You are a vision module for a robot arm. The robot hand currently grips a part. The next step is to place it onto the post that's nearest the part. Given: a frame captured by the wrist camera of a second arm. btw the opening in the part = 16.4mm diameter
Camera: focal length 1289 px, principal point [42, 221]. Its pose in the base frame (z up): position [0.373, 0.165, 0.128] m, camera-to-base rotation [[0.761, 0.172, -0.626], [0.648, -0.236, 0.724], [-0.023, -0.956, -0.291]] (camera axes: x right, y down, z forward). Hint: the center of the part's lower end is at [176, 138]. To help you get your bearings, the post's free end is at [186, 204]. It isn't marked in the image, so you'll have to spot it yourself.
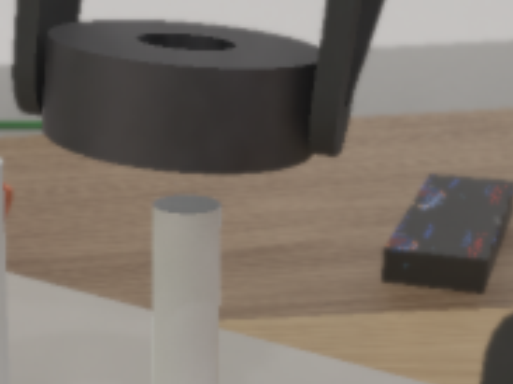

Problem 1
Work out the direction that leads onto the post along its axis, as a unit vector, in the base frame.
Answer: [0.00, 0.00, -1.00]
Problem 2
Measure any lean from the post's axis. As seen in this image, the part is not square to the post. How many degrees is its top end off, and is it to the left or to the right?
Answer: 5 degrees, to the right
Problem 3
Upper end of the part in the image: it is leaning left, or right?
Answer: right
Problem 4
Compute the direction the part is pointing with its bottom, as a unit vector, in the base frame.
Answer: [-0.07, -0.05, -1.00]
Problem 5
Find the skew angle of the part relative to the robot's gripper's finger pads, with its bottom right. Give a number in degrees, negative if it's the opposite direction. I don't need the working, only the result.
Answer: 0
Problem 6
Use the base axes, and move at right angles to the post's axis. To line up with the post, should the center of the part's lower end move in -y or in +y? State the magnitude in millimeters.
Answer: 1.6 mm +y
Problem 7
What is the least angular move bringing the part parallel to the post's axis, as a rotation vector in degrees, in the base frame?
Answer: [3, -4, 0]
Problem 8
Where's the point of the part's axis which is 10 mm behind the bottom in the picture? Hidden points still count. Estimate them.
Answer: [182, 79]
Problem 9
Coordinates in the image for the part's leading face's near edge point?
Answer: [176, 173]
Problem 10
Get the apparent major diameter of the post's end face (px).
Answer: 69
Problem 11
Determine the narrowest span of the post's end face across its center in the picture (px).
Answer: 19
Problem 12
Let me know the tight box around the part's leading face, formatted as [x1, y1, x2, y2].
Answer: [41, 108, 313, 175]
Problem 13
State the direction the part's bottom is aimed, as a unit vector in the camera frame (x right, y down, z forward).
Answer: [-0.06, 0.95, 0.30]
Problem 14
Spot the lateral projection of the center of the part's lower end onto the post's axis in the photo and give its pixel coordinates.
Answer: [187, 137]
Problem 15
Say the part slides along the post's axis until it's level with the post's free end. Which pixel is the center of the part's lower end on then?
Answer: [176, 205]
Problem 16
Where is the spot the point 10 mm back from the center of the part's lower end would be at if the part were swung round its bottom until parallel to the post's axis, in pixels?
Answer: [177, 79]
